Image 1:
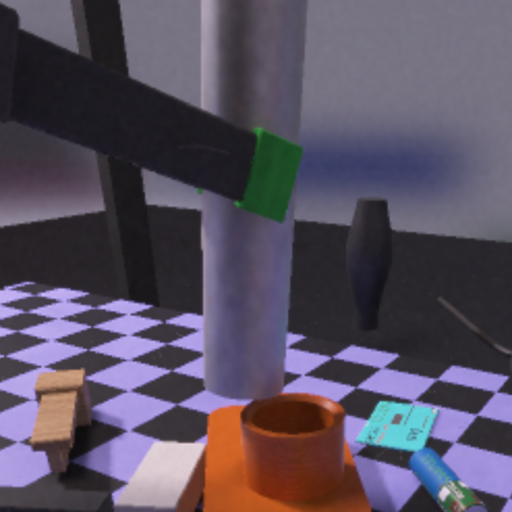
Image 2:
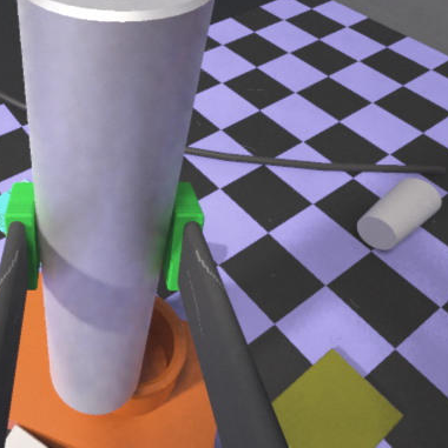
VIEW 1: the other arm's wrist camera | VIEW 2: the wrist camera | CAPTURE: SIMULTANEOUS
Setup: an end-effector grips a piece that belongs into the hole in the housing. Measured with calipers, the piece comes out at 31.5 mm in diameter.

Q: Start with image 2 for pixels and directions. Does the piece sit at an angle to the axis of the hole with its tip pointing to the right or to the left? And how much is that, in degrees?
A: 1° right

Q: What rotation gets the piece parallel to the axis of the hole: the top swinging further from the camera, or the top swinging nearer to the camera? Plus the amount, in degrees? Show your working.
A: Tip at (94, 366)
50 mm back along its center line: (99, 286)
If it were straight, that would be at (99, 301)
The difference has a component of 14.6 px further from the camera
At about 3.33 px/mm, that's 14.6 / 3.33 = 4.4 mm
Its top leans asin(4.4 / 50) = 5° that way, so its tip points nearer to the camera
So: 5° nearer

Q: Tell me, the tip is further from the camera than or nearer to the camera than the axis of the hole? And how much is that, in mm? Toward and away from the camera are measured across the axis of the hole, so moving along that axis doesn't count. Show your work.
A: Image 2: tip at (94, 366), hole at (132, 336)
Image 1: tip at (244, 385), hole at (293, 412)
Let g be the gap along the axis, d the offset away from image 2's camera, and s the offset to the right in image 2
s ≈ -12.2 mm
In image 2 it looks -13.0 mm out along the axis: 0.39 g + 0.92 d + 0.07 s = -13.0
In image 1 it looks 11.0 mm out along the axis: 0.91 g + 0.1 d - 0.41 s = 11.0
Solving: g = 8.4 mm, d = -16.8 mm
So: 16.8 mm nearer
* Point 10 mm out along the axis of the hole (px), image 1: (292, 389)
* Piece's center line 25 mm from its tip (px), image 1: (245, 321)
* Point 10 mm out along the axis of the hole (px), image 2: (135, 325)
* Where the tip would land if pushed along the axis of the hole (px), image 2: (94, 375)
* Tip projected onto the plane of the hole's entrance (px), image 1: (245, 405)
